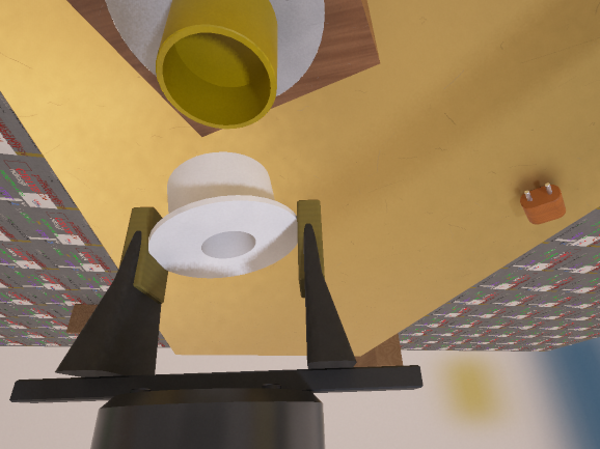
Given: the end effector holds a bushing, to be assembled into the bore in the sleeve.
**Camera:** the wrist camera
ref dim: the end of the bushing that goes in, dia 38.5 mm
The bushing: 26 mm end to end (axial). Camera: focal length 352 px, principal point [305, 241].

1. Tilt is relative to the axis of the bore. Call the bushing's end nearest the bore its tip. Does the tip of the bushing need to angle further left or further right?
Further right

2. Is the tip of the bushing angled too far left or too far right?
Too far left

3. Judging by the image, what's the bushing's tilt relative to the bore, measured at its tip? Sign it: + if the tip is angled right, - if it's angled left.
-11°

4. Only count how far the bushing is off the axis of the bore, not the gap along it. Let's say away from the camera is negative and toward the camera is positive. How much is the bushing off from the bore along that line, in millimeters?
-21.8 mm

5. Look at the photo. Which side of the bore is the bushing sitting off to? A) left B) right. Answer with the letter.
B
